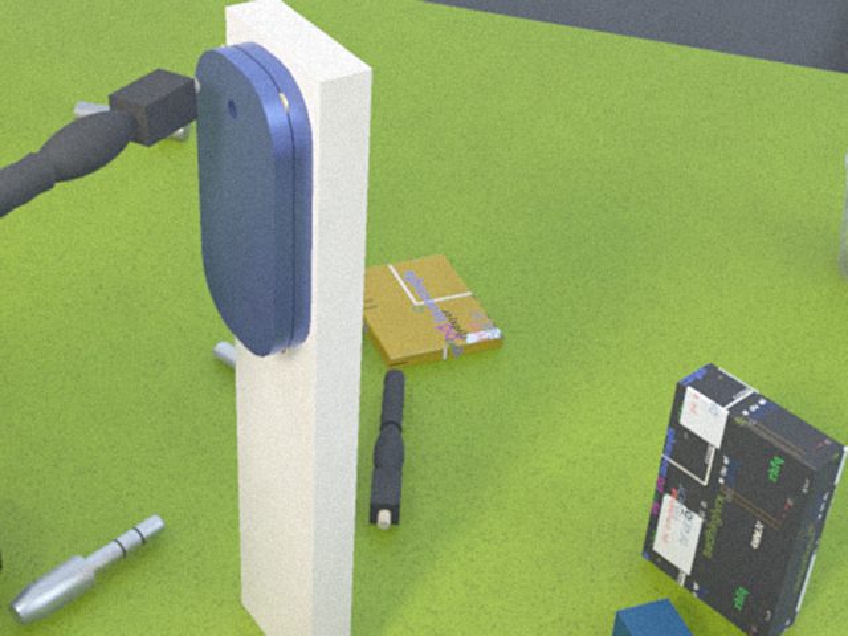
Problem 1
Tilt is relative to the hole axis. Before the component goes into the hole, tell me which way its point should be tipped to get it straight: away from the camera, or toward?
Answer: Toward

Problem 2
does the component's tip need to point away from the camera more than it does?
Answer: no

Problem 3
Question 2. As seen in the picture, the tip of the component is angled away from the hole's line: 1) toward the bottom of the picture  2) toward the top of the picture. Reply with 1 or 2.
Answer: 2

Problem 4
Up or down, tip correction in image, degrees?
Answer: Down 12°

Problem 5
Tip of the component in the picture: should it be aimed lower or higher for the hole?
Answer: lower

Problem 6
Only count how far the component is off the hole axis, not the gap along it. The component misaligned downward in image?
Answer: No

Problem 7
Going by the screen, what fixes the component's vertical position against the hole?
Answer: Bring it lower

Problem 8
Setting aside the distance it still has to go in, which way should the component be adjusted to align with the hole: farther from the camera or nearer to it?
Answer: Nearer

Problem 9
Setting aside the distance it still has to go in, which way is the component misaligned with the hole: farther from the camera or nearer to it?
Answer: Farther
